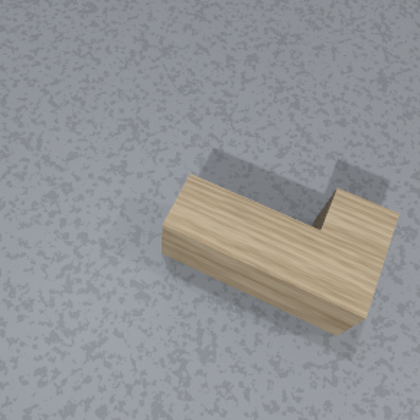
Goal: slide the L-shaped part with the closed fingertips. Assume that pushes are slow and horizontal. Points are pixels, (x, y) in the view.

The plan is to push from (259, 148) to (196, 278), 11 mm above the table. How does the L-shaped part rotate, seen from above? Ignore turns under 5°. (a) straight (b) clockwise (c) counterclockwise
c
